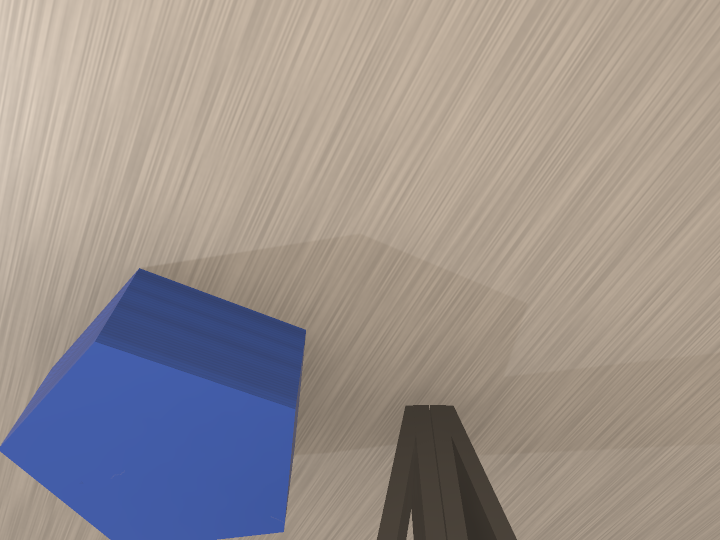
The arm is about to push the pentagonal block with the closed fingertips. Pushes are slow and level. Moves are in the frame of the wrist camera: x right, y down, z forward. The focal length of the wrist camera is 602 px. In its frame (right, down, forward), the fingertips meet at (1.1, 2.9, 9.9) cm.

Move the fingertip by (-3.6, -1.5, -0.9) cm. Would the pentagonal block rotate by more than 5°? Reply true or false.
true
